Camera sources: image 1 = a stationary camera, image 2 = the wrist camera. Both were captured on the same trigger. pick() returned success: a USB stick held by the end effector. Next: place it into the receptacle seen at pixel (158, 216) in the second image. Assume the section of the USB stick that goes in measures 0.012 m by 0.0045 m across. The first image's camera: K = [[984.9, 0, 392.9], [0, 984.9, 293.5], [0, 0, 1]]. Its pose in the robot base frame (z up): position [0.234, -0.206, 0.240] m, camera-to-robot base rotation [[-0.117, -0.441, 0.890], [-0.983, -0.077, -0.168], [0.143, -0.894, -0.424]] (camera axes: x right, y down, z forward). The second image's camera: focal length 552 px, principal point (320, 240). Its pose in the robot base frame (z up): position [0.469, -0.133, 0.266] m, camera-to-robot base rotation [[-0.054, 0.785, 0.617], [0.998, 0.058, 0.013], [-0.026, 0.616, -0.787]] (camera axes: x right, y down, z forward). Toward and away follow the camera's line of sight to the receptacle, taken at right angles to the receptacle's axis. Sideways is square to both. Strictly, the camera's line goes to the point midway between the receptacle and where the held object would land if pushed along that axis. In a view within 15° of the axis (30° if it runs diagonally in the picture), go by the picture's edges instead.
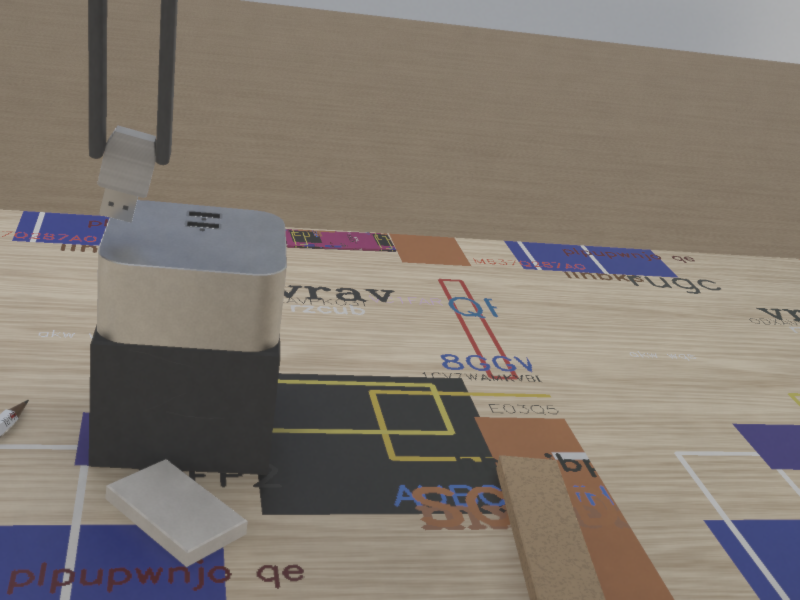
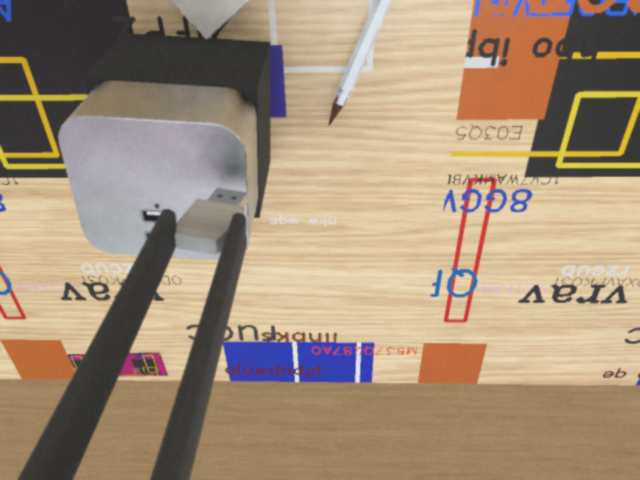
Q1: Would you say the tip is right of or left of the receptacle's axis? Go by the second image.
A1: right
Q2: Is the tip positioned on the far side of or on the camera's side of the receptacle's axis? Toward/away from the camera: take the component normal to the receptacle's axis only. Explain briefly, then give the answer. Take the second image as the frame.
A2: The second image: tip at (232, 195), receptacle at (158, 216)
The first image: tip at (116, 216), receptacle at (203, 225)
Let g be the gap along the axis, d the offset away from the second image's camera, and s the offset to the right in the second image
s ≈ 23.1 mm
In the second image it looks -17.6 mm out along the axis: 0.63 g + 0.77 d - 0.06 s = -17.6
In the first image it looks 0.8 mm out along the axis: 0.92 g + 0.35 d + 0.14 s = 0.8
Solving: g = 7.8 mm, d = -27.4 mm
Answer: camera's side
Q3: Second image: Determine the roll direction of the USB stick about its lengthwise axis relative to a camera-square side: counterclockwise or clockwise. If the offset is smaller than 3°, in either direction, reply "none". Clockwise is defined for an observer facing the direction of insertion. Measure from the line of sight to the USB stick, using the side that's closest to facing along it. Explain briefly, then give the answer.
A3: Across its tip, its midline runs from (216, 192) to (247, 197)
Square to the camera, that would run from (219, 185) to (245, 205)
So it's rolled about 33° counterclockwise
Answer: counterclockwise
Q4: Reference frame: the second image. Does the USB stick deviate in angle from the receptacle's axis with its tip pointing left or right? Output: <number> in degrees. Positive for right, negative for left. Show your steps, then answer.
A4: Tip at (232, 195)
30 mm back along its center line: (200, 237)
If it were straight, that would be at (218, 246)
The difference has a component of 19.4 px left
At about 3.12 px/mm, that's 19.4 / 3.12 = 6.2 mm
Its tail end leans asin(6.2 / 30) = 12° that way, so its tip points right
Answer: 12
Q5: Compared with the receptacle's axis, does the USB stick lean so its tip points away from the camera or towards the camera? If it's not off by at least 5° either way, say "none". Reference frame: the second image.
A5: none
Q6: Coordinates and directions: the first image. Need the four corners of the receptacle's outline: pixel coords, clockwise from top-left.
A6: (187, 221), (219, 224), (218, 228), (186, 226)
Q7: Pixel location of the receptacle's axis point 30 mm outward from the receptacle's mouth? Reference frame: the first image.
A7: (207, 152)
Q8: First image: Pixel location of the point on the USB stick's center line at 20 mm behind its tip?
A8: (127, 168)
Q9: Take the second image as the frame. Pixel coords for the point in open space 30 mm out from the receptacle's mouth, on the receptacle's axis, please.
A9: (137, 265)
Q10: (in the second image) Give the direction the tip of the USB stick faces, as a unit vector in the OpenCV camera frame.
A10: [0.21, -0.52, 0.83]
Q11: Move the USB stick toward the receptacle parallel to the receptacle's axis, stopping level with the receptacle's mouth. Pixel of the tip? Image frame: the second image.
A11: (235, 184)
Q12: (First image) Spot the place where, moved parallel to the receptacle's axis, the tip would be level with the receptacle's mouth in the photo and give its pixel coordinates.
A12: (115, 235)
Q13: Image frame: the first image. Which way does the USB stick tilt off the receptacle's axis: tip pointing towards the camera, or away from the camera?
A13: away
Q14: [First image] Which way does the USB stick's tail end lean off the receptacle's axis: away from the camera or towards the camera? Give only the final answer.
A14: towards
